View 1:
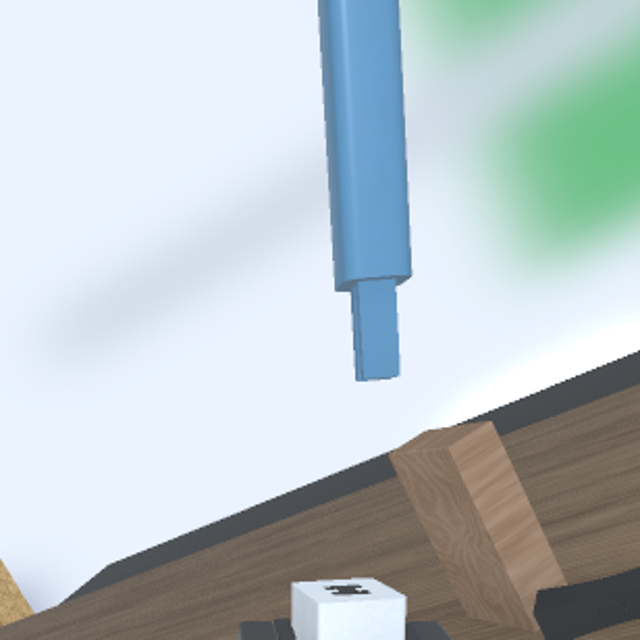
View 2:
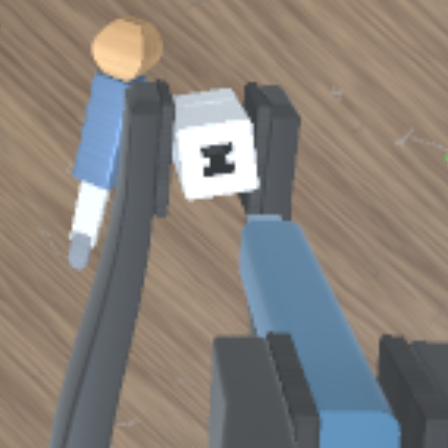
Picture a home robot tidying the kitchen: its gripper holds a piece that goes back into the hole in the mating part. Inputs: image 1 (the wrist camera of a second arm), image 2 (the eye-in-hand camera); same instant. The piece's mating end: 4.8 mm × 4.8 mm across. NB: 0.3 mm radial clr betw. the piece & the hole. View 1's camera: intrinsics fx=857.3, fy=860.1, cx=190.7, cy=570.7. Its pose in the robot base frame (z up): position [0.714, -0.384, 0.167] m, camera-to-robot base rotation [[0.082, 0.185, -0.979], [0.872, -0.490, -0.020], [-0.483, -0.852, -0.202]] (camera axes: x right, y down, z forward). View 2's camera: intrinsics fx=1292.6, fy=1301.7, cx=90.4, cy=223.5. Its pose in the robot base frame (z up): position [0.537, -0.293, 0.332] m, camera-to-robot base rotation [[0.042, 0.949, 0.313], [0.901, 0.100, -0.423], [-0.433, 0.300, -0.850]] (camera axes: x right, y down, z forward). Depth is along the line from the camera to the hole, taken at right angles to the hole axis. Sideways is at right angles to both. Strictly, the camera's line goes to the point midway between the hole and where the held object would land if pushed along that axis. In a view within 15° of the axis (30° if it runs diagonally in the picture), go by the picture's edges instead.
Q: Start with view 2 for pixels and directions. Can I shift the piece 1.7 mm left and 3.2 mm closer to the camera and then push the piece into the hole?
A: No. Tilt the piece's back end 6° farther from the camera, pivoting on its leading end. Twist it 9° counterclockwise, as seen from its back end. Then make that move, and slide it straight in.
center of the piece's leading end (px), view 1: (377, 379)
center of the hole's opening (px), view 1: (347, 590)
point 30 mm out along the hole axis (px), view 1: (352, 372)
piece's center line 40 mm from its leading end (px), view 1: (360, 54)
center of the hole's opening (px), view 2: (218, 159)
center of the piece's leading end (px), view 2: (262, 229)
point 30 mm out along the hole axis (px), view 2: (245, 218)
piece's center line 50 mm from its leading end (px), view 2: (307, 346)
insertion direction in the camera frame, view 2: [-0.04, -0.34, 0.94]
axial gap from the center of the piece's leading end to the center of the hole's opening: 29.1 mm
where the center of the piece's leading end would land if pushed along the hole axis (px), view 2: (234, 171)
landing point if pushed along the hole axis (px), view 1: (371, 593)

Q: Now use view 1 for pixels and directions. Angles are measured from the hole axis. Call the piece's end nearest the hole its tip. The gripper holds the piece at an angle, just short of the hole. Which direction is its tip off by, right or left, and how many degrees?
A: Right, 5 degrees

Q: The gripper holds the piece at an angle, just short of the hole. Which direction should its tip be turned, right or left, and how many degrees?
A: Left, 5 degrees
